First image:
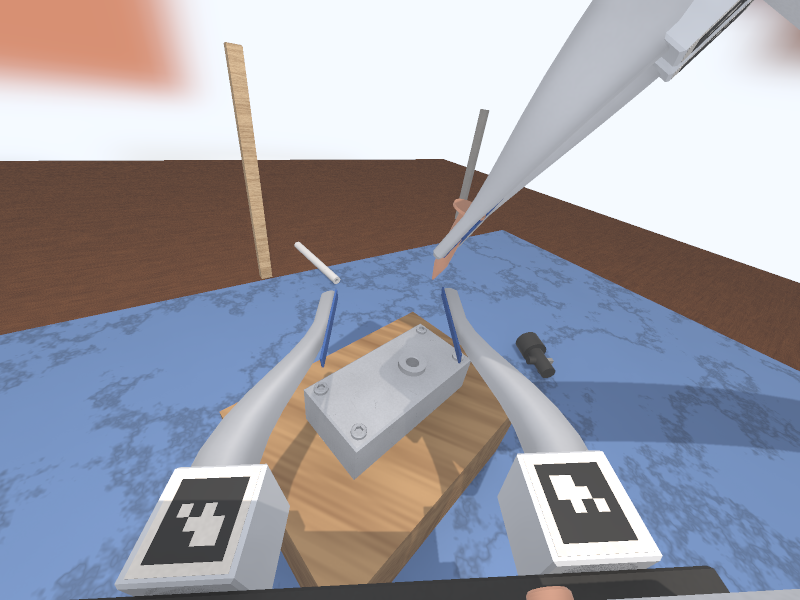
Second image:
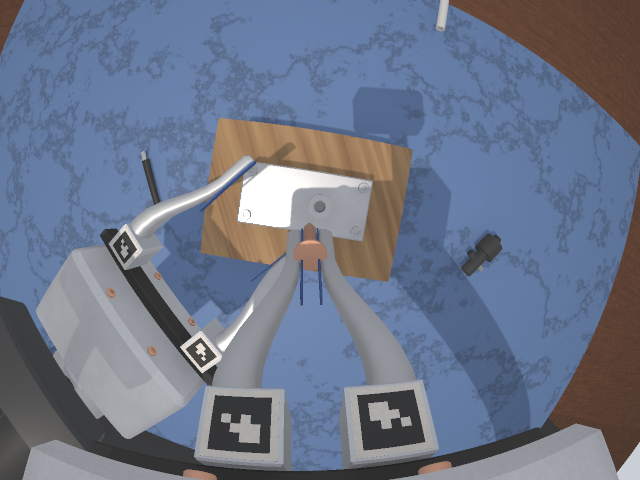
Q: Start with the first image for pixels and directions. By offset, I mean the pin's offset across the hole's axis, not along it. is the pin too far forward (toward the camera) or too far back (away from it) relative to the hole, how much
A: too far forward, 7.5 mm
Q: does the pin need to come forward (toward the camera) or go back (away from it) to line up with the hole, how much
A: back, 7.5 mm
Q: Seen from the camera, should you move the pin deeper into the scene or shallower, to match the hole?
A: Deeper
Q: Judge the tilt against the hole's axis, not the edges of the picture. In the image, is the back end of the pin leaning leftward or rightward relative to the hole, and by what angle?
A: Rightward, 13°
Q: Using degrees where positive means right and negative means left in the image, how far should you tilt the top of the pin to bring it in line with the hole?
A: -13°
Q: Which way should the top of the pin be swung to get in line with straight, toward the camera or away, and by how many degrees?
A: Away from the camera, 6°
